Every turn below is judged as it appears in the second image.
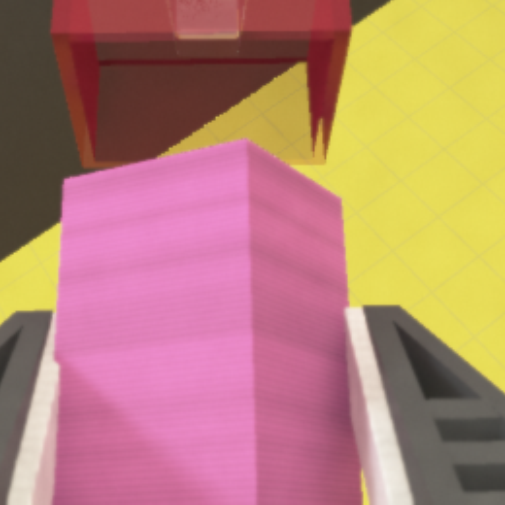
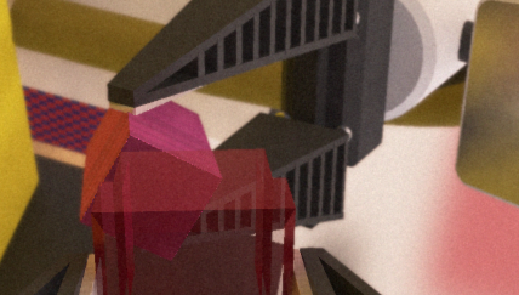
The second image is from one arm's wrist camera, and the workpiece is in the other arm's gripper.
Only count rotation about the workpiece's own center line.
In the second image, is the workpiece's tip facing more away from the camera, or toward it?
Toward
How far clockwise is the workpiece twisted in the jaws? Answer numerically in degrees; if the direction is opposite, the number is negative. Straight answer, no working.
31
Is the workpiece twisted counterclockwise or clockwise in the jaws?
Clockwise
